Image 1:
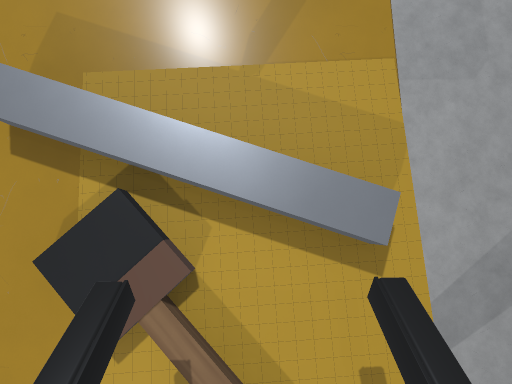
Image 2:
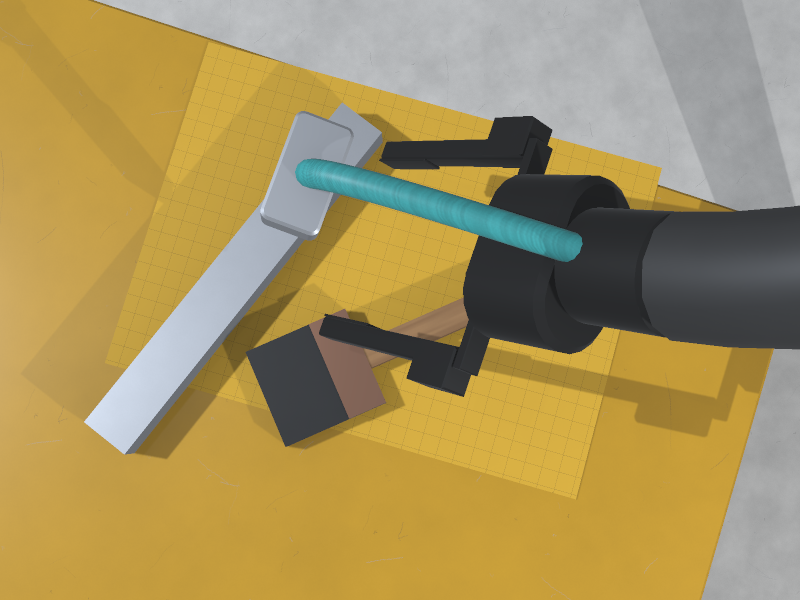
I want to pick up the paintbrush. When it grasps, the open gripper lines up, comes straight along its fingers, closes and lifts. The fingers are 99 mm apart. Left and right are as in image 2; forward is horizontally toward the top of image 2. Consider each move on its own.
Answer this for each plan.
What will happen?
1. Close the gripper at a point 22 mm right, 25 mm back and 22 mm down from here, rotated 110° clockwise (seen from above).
The fingers miss it, and close on air.
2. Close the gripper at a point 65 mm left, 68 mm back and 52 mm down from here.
It slips out of the fingers as they lift.
